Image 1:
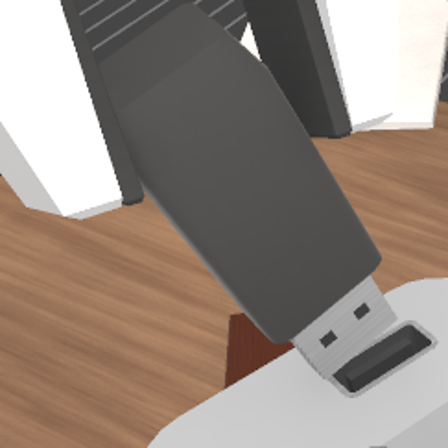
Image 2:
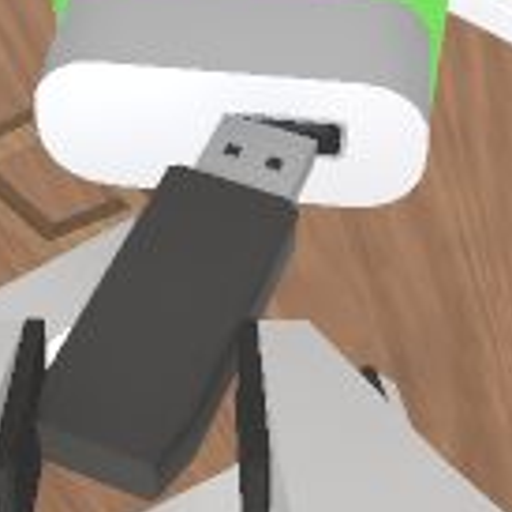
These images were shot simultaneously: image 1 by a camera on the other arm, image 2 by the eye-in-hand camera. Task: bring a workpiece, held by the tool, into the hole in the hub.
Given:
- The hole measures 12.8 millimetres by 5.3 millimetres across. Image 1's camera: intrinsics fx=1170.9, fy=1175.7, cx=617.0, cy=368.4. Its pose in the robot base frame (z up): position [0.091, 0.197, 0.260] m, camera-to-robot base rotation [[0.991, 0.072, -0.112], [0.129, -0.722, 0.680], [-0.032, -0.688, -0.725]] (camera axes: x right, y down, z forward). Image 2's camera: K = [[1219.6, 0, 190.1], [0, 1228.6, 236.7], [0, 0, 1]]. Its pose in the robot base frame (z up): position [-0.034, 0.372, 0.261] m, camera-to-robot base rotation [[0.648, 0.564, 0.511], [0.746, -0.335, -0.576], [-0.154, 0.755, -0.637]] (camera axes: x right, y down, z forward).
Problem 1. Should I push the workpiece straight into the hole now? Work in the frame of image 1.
Not yet. Tilt the workpiece's back end 13° to the right and 7° away from the viewer, pivoting on its tip. Shift the workpiece 2.9 mm to the right and 1.2 mm toward the viewer. Then slide it straight in.
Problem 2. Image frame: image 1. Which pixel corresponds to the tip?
(353, 341)
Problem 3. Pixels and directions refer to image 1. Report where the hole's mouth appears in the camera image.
(381, 357)
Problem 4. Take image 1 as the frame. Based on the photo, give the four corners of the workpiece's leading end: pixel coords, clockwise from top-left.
(307, 362), (379, 301), (399, 319), (326, 381)
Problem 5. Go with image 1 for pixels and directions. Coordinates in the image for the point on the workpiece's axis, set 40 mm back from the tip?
(195, 117)
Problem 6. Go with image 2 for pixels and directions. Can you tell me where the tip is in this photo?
(270, 137)
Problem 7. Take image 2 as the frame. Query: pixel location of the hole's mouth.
(289, 136)
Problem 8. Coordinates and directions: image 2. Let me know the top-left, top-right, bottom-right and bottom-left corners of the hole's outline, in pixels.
(238, 116), (342, 125), (339, 155), (238, 146)
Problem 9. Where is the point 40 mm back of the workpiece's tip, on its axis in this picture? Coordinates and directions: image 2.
(130, 397)
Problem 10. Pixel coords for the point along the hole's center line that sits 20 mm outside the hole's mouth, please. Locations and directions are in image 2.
(271, 259)
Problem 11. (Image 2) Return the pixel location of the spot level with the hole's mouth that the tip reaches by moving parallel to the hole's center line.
(272, 121)
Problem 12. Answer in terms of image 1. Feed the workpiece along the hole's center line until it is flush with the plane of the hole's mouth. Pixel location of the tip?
(357, 357)
